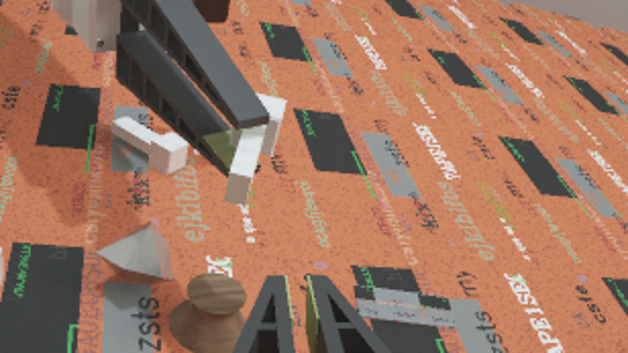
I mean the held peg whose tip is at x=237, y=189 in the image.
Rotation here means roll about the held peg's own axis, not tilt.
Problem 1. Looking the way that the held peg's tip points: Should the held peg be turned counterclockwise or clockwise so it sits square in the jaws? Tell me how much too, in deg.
clockwise, 2°

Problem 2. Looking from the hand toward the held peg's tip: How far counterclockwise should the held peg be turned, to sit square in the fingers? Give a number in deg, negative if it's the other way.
-2
